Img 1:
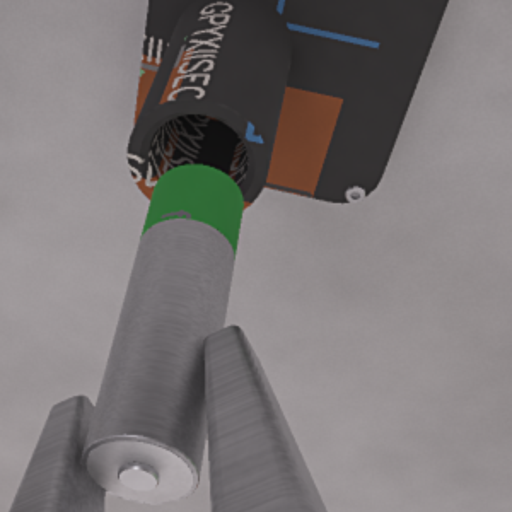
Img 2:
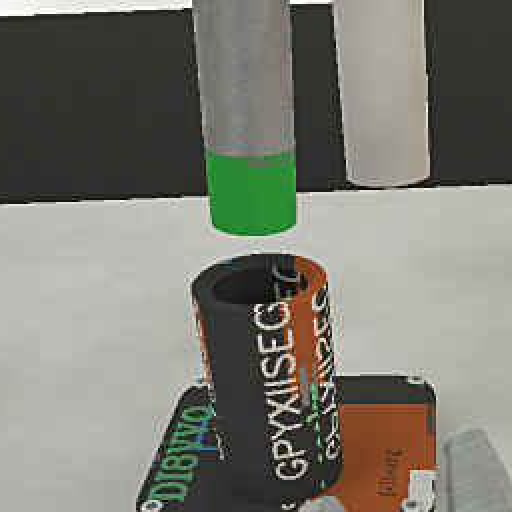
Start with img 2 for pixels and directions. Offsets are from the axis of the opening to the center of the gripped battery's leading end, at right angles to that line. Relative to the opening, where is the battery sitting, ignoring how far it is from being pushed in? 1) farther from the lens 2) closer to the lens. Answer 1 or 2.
1

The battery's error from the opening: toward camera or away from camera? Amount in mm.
Away from camera, 2.3 mm.

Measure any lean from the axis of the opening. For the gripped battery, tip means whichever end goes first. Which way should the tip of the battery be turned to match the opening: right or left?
Right

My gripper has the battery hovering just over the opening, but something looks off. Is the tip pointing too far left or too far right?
Too far left.

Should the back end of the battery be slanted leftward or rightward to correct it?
It should be slanted leftward.

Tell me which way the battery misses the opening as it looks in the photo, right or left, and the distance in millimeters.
Right, 0.6 millimeters

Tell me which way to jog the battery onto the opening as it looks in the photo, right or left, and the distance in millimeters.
Left, 0.6 millimeters

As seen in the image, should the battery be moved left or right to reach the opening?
Left

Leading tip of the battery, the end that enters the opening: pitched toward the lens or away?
Toward the lens
